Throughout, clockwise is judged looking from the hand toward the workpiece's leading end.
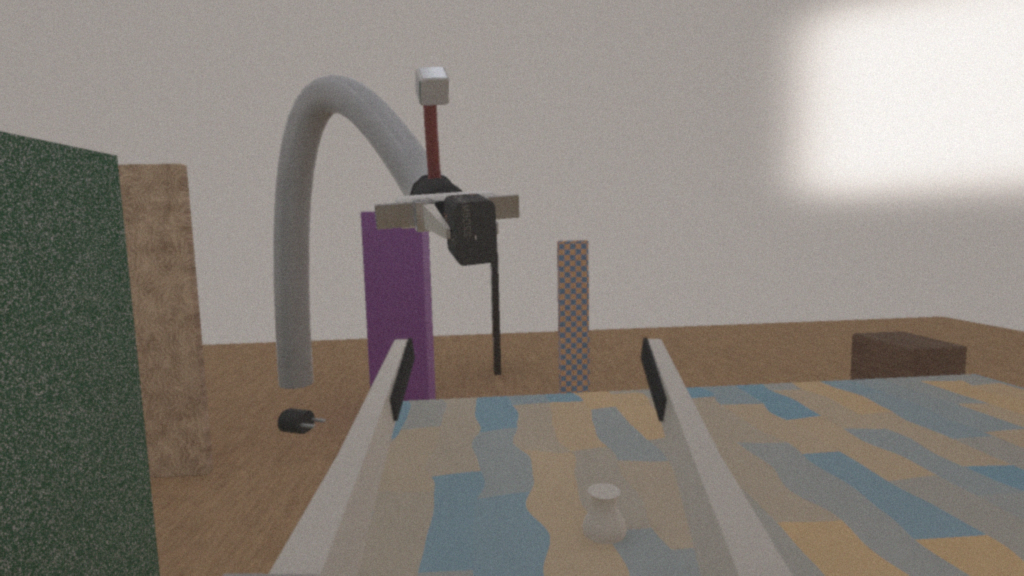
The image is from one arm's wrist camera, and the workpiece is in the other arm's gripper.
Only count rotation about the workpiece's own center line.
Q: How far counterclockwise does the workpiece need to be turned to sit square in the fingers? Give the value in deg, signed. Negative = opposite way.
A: 0.7
